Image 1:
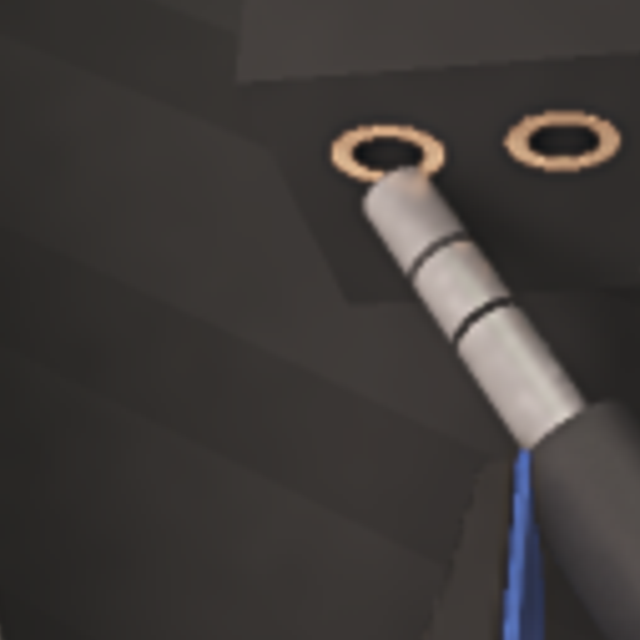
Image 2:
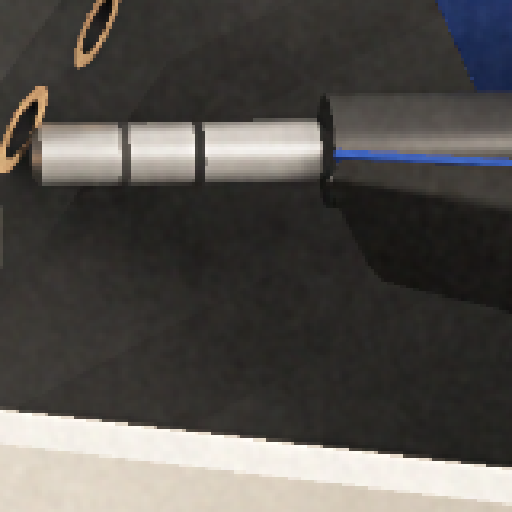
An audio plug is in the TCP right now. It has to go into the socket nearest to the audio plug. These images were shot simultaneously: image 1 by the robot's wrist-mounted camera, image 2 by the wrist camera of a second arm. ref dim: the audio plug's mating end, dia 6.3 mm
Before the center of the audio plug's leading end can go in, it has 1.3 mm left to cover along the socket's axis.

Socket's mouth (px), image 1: (388, 154)
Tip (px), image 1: (390, 185)
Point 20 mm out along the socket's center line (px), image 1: (377, 369)
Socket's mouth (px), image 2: (22, 129)
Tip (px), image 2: (31, 154)
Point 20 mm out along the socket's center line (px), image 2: (197, 217)
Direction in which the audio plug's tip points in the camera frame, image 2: [-1.00, 0.02, 0.08]
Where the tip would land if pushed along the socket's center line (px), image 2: (20, 149)
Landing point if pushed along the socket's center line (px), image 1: (391, 171)
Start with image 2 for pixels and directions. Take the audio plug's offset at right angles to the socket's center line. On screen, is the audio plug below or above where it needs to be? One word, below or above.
below
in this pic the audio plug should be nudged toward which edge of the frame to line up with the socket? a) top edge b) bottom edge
a
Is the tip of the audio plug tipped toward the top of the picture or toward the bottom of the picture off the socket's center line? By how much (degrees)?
Down, 28 degrees
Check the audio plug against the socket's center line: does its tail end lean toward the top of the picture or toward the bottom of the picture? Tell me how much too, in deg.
Up, 28 degrees
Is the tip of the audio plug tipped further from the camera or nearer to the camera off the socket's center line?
Nearer
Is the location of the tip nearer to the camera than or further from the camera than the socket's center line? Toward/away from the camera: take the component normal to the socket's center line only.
Further
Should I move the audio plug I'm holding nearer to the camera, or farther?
I should move it nearer.
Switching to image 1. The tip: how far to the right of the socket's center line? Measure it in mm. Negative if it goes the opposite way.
0
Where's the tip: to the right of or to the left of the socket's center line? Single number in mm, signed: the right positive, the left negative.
0
